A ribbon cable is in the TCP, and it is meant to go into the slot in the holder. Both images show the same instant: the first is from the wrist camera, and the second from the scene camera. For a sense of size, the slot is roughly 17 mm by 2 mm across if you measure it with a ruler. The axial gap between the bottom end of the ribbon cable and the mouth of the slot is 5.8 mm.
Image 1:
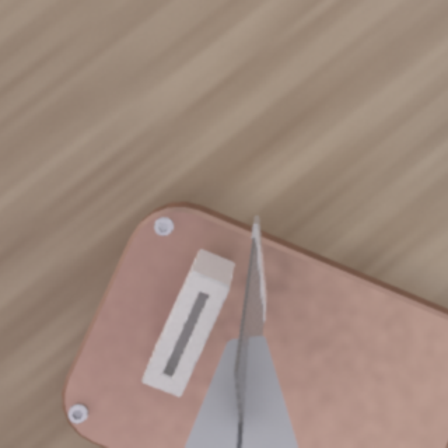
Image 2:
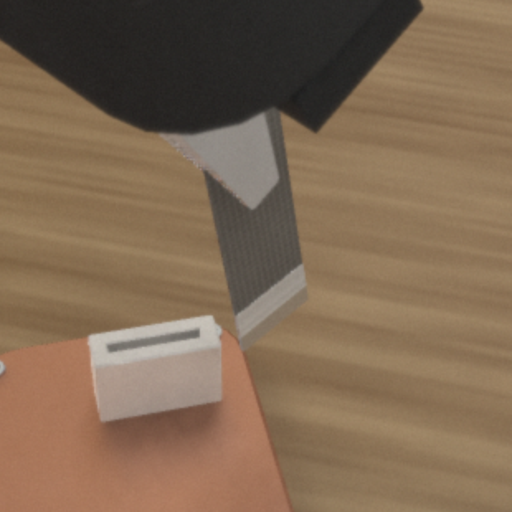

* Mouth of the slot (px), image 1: [185, 334]
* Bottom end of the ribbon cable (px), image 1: [260, 256]
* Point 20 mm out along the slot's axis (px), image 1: [171, 381]
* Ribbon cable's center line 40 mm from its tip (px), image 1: [247, 383]
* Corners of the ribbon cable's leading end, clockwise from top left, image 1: [254, 215], [259, 215], [266, 295], [262, 295]
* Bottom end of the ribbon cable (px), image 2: [275, 324]
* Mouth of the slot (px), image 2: [154, 339]
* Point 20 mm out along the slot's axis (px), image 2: [149, 261]
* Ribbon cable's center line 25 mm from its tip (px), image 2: [258, 230]
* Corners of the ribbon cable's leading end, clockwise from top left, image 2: [240, 349], [305, 297], [308, 299], [243, 351]
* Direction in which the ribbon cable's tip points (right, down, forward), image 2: [0.10, 0.63, 0.77]
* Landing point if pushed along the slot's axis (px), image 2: [274, 345]
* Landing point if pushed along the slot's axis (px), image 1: [261, 247]

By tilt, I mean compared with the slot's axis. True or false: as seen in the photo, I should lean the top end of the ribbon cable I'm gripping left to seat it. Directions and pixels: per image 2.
False

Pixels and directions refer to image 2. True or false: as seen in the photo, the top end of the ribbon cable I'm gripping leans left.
True

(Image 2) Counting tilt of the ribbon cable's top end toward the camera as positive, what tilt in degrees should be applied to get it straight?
-3.8°

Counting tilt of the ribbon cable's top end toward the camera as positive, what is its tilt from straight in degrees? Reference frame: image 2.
3.8°

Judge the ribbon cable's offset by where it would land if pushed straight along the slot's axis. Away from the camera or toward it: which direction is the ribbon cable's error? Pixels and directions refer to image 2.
Toward the camera.

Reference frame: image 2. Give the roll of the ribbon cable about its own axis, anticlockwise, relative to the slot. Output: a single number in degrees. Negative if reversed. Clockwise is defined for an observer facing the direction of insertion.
29.3

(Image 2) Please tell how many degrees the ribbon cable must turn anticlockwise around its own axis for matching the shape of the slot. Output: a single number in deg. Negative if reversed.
-29.3
